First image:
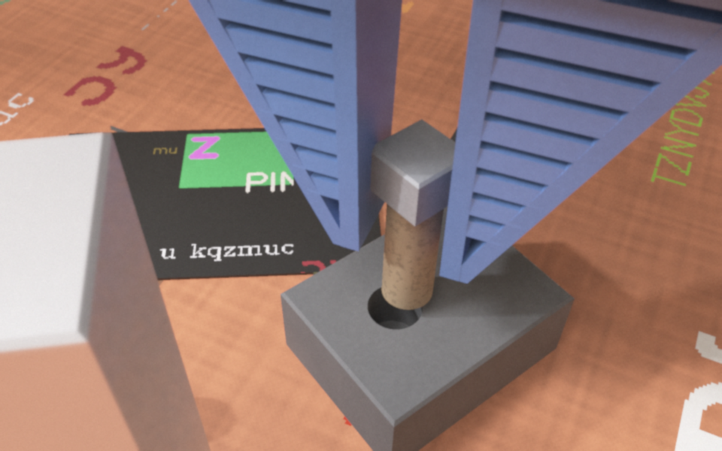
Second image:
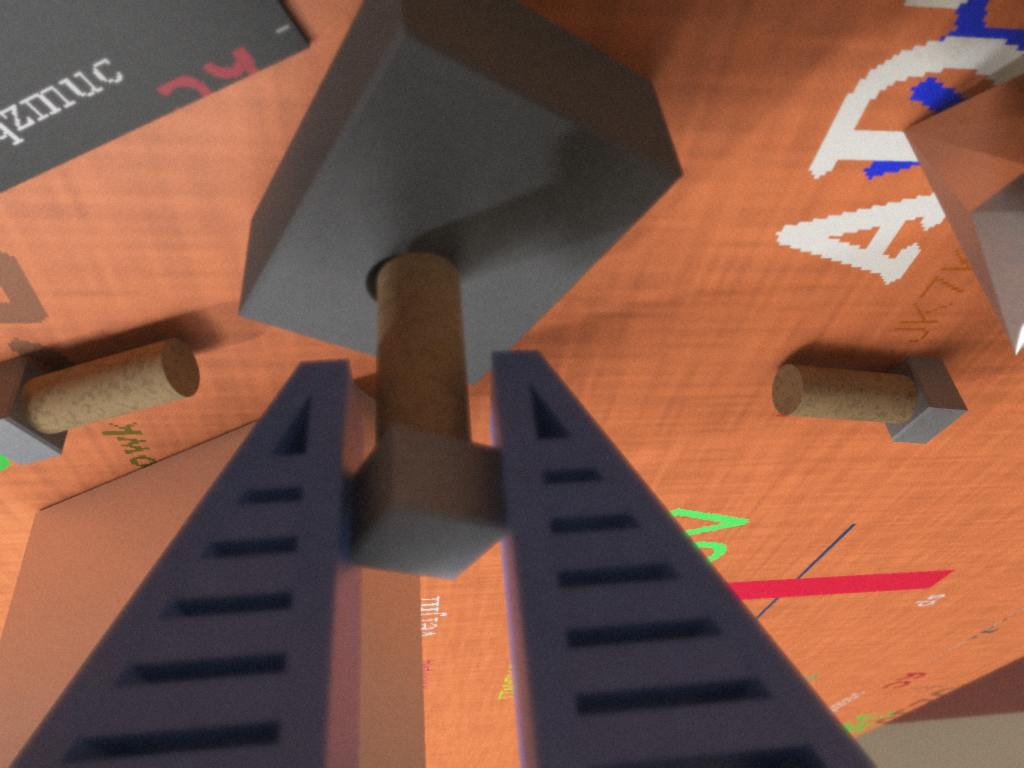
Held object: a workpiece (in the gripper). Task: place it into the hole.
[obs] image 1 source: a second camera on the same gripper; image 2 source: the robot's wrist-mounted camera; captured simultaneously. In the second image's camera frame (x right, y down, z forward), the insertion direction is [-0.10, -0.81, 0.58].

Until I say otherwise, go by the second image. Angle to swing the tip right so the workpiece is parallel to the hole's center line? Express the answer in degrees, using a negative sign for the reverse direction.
0
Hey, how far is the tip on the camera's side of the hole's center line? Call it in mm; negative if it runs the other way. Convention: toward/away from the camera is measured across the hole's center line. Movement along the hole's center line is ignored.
3
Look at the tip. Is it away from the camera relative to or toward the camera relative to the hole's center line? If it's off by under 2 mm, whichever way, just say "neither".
Toward
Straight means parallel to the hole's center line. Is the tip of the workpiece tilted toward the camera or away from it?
away
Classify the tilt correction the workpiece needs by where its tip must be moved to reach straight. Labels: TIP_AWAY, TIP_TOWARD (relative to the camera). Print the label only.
TIP_TOWARD
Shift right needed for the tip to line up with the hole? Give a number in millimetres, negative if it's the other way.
-1
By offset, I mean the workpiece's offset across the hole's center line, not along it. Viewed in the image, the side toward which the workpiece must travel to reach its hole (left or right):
Left
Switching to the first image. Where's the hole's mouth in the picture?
(395, 306)
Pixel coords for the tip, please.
(407, 289)
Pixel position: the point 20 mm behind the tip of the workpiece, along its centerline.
(413, 219)
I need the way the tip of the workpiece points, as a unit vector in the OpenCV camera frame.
[-0.02, 0.70, 0.72]
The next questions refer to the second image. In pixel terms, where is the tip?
(419, 282)
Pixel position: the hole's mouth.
(409, 283)
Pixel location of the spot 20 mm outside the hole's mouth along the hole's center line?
(412, 411)
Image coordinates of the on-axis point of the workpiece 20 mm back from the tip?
(423, 412)
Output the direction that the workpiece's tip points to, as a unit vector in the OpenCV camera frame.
[-0.10, -0.79, 0.61]
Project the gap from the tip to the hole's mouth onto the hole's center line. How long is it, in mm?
3 mm
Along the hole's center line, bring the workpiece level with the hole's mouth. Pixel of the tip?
(418, 267)
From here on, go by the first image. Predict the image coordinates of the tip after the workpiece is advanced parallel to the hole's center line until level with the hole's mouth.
(406, 297)
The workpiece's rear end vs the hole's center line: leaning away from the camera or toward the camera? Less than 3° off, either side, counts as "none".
none
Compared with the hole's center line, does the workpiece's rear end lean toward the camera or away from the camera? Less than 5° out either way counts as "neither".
neither
